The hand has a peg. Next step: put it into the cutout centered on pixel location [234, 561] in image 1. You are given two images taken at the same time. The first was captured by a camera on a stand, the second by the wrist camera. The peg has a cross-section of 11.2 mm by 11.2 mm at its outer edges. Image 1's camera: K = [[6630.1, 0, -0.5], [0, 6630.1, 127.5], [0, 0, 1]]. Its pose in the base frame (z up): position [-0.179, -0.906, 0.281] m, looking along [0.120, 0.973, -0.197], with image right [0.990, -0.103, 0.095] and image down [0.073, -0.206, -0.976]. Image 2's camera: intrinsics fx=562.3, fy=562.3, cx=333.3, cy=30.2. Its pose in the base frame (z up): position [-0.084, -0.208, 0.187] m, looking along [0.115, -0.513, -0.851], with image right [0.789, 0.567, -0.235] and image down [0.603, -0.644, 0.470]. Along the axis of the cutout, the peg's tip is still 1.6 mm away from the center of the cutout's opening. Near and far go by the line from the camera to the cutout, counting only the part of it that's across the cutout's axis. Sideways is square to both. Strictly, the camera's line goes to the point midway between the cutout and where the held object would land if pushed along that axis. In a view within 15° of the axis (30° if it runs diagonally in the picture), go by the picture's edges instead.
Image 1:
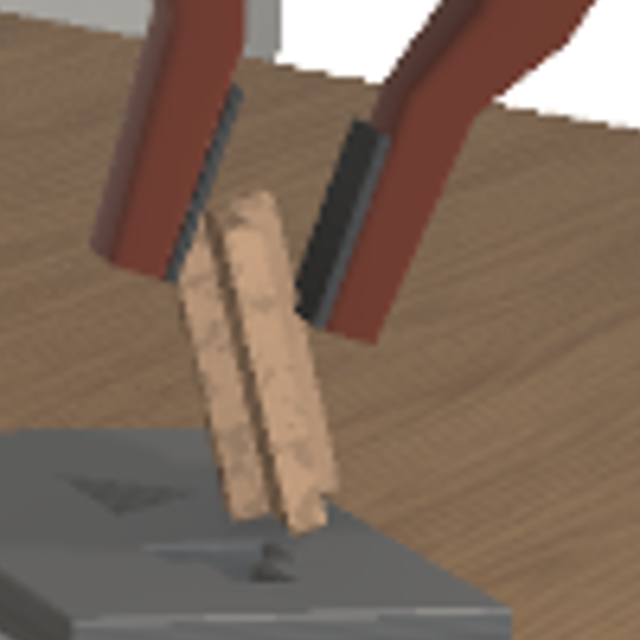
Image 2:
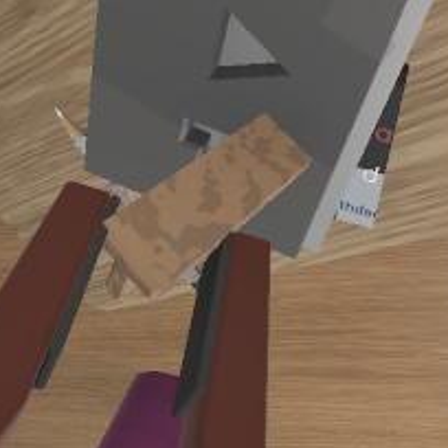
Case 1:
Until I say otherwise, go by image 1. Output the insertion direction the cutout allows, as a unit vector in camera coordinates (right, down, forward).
[-0.10, 0.98, 0.20]
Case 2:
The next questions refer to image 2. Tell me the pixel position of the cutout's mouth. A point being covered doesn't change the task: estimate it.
[213, 158]
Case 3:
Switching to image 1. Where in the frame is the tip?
[294, 516]
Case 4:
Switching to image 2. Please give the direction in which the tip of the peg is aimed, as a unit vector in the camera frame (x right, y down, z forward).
[0.54, -0.32, 0.78]
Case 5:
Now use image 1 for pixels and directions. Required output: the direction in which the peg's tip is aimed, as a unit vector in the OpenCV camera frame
[0.22, 0.92, 0.33]
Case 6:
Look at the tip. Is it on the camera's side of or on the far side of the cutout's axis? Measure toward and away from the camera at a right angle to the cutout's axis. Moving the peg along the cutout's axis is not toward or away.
Far side
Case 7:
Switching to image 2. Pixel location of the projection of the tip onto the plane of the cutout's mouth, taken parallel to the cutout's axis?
[281, 146]
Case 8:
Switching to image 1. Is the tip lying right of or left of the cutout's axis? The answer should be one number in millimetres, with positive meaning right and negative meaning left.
5.4
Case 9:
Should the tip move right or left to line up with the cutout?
Left
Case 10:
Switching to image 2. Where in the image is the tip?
[278, 152]
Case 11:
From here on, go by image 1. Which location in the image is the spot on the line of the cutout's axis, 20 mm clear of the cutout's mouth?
[255, 362]
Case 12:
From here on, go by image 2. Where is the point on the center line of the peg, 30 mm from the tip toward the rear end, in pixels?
[137, 263]
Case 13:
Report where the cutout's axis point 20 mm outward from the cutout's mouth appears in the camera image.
[159, 244]
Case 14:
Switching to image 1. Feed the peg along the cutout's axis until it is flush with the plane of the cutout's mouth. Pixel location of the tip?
[293, 532]
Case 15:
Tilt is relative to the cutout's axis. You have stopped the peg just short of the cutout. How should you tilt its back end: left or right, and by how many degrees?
Right, 18°
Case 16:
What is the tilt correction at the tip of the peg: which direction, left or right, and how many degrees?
Left, 18°
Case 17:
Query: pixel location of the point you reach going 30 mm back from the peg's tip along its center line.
[231, 241]
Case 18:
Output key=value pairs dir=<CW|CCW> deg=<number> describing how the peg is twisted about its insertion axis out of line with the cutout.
dir=CW deg=10
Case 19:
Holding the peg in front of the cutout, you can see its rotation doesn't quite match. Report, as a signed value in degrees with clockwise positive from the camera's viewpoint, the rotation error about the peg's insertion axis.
+10 degrees
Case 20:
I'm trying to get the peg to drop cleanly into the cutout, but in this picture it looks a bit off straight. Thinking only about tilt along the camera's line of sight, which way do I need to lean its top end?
Away from the camera
